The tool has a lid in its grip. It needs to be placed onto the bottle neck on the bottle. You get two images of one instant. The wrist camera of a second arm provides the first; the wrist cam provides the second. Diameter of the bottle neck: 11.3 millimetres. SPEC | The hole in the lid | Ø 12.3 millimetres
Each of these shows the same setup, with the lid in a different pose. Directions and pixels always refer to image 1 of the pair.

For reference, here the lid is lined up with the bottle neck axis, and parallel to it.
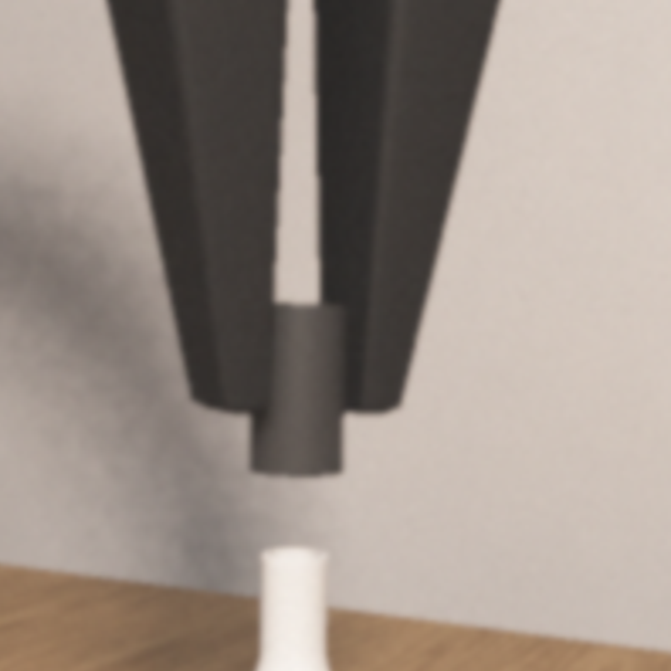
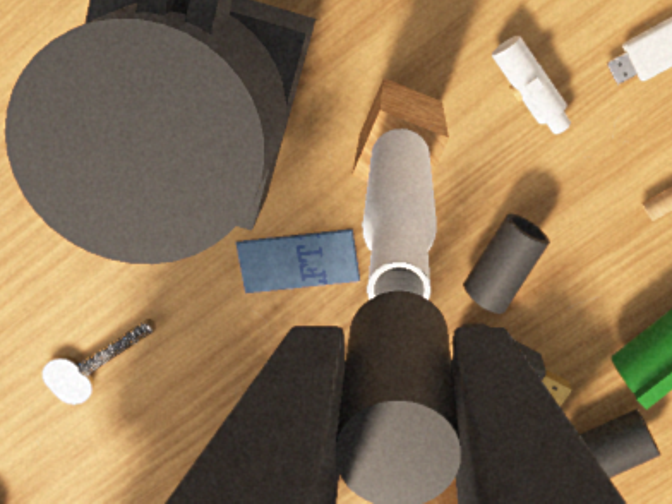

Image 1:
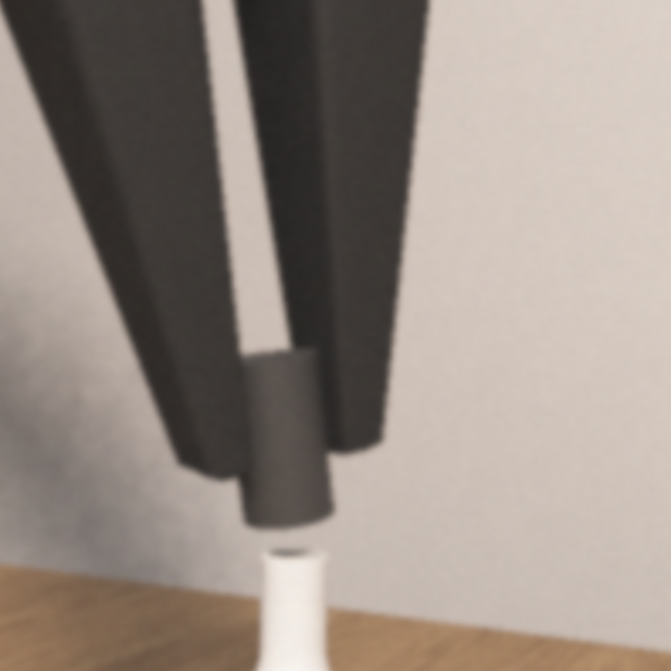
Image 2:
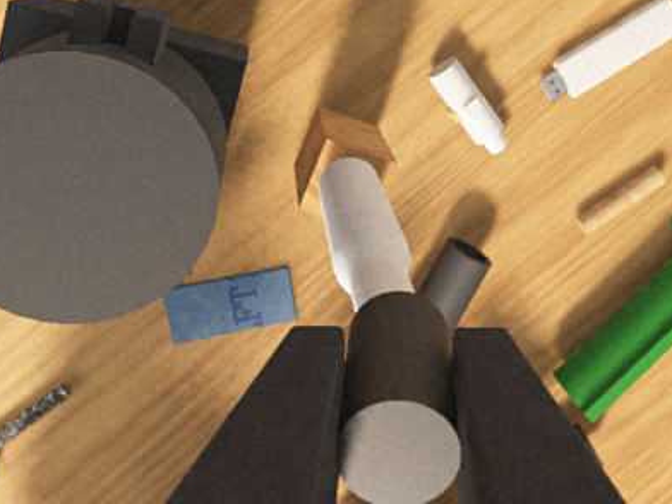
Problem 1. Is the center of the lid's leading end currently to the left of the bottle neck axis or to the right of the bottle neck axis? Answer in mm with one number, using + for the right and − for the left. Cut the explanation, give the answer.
-1.0
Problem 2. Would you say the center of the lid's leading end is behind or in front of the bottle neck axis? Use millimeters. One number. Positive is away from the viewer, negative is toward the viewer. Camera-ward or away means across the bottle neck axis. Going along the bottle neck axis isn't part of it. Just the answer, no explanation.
2.0
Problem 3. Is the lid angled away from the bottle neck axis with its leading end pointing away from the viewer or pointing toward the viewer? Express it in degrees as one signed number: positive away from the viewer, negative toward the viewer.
5.9
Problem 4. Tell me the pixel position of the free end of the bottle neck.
[294, 554]
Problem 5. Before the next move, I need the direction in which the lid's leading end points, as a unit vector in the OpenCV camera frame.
[0.10, 0.94, 0.33]
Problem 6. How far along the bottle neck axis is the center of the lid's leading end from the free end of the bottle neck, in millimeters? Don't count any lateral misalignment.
6.1 mm

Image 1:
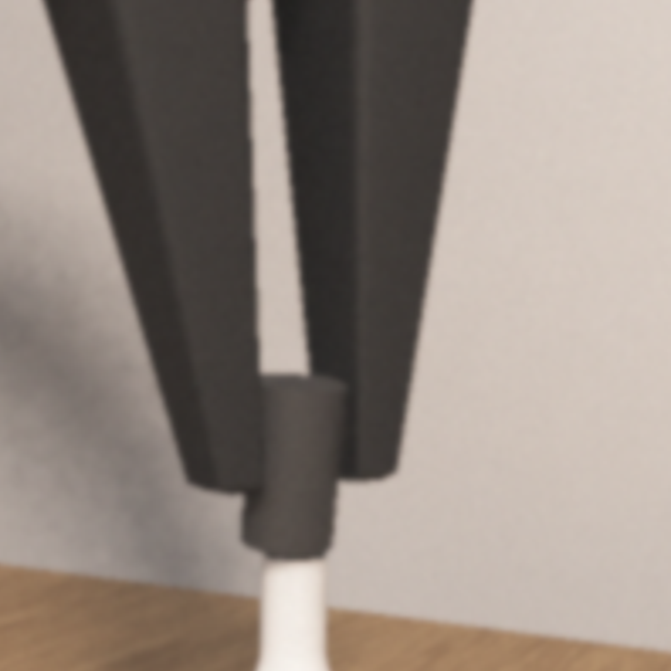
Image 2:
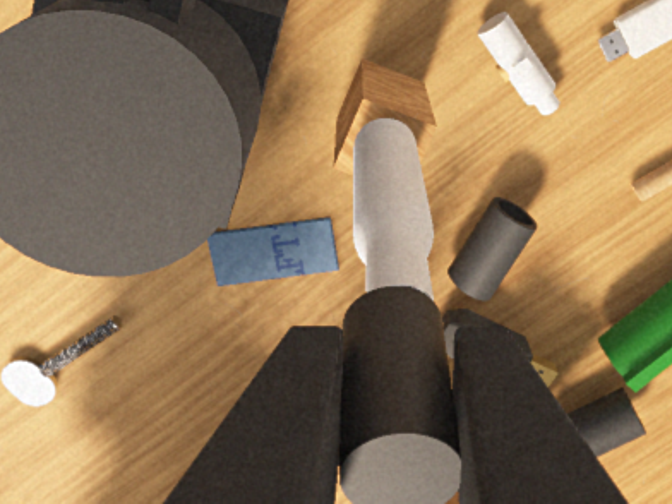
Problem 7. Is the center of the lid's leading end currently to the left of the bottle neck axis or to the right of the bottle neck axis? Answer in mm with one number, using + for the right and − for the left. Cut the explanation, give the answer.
-1.4
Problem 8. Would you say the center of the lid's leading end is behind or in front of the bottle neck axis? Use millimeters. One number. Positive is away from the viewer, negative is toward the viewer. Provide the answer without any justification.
-0.8
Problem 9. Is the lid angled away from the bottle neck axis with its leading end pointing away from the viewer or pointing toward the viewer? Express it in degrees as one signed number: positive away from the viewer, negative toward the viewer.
7.7
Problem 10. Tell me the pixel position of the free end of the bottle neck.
[294, 554]
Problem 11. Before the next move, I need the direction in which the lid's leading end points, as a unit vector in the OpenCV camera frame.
[-0.11, 0.93, 0.35]
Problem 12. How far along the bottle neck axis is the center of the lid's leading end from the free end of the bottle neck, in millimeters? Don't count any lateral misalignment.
2.2 mm
